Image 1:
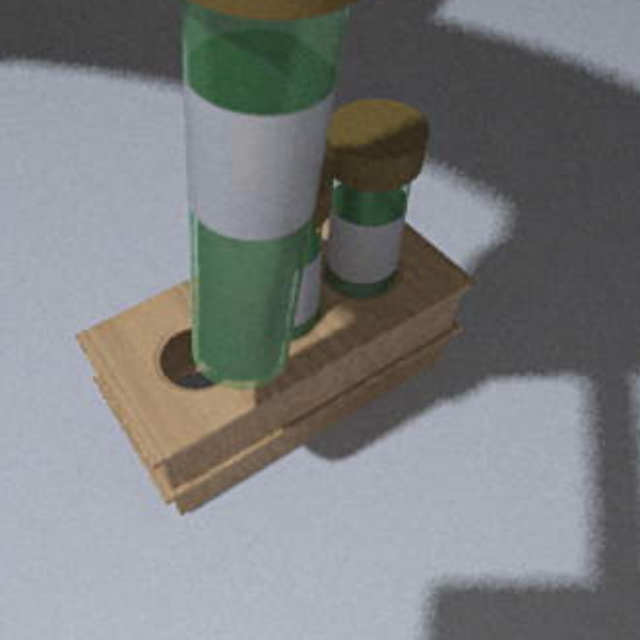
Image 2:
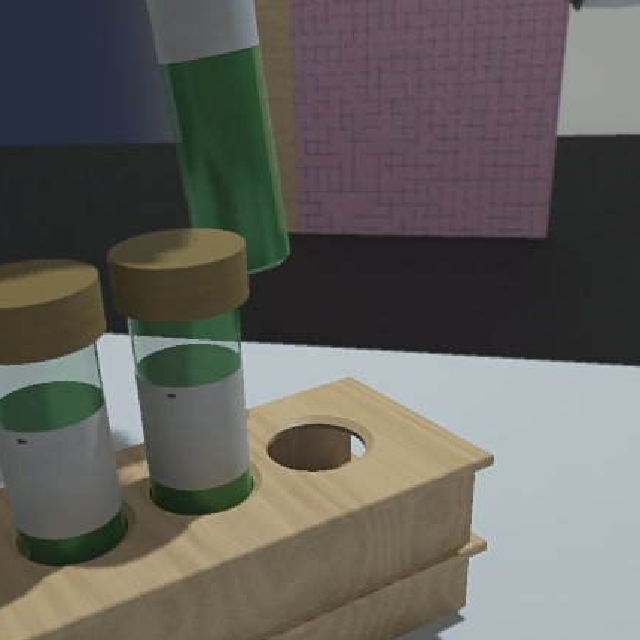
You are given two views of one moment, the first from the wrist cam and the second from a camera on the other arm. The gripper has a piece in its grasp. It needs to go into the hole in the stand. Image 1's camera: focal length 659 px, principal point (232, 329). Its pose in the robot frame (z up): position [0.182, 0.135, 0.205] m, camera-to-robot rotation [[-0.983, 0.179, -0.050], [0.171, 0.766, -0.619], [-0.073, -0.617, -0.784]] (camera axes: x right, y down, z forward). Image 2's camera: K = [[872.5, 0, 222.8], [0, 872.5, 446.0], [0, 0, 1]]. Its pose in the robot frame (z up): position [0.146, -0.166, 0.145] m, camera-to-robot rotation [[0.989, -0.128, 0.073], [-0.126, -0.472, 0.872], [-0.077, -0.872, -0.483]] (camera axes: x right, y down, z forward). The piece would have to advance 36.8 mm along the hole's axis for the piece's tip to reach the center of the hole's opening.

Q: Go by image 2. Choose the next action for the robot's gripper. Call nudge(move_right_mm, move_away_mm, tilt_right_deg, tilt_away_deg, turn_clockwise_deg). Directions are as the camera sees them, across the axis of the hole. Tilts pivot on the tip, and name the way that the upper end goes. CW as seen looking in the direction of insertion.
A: nudge(14.9, -26.7, 6, -1, 0)
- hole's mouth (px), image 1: (198, 354)
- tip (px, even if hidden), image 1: (240, 351)
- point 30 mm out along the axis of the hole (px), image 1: (185, 288)
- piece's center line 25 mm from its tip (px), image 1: (245, 280)
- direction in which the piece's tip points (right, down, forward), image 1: [-0.03, 0.60, 0.80]
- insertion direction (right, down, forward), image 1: [0.07, 0.62, 0.78]
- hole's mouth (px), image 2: (315, 441)
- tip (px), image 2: (245, 262)
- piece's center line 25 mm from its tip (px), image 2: (227, 159)
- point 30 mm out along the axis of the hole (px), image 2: (311, 324)
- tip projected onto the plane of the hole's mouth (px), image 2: (254, 396)
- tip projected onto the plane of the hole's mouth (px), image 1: (248, 429)
